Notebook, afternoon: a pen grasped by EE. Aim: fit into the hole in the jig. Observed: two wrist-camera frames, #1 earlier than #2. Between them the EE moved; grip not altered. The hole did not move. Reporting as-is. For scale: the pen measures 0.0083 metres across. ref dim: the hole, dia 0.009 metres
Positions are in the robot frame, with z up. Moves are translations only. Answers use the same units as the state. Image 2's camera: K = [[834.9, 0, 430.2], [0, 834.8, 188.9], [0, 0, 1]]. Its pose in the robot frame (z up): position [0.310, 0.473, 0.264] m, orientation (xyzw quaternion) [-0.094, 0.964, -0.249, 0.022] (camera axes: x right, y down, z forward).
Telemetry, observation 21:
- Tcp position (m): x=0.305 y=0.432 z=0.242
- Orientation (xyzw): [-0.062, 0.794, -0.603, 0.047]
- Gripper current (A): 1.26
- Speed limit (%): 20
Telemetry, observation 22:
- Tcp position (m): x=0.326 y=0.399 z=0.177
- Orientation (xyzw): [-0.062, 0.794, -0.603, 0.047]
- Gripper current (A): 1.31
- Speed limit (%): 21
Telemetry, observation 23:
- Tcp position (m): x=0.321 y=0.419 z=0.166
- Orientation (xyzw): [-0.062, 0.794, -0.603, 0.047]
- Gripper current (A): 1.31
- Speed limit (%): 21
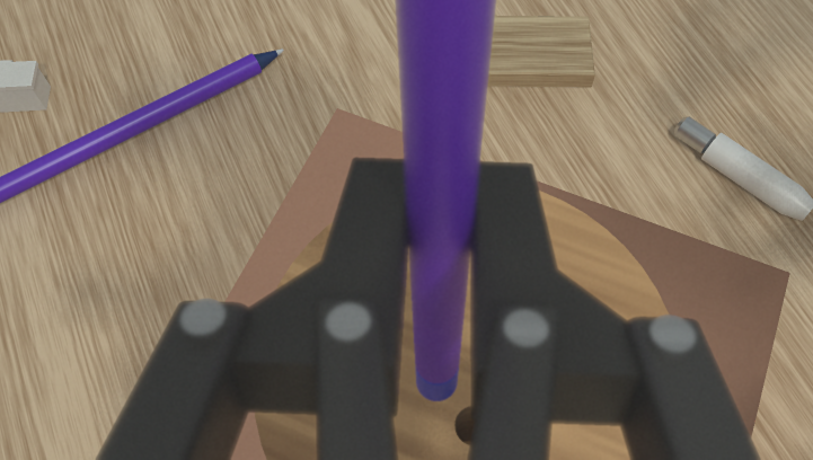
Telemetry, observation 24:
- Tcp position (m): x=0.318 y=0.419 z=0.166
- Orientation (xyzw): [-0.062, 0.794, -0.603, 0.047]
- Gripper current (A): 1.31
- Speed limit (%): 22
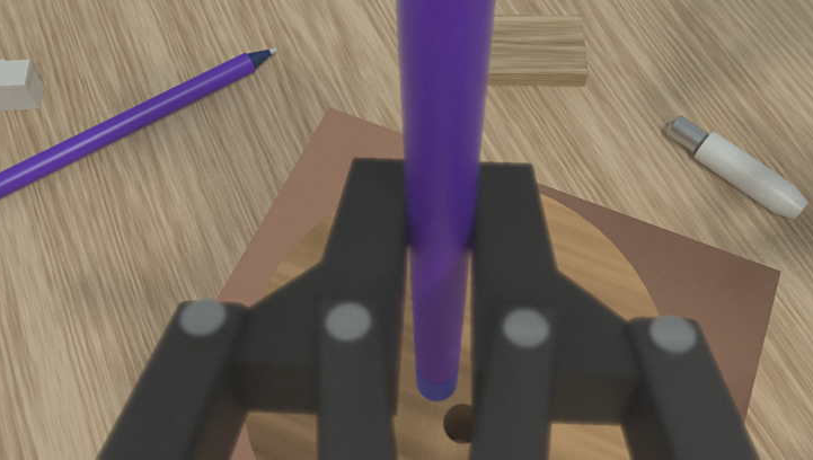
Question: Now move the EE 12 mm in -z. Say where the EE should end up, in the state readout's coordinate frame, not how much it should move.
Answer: x=0.318 y=0.419 z=0.154
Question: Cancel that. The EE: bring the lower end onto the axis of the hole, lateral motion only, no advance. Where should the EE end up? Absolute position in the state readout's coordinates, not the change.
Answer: x=0.311 y=0.420 z=0.166
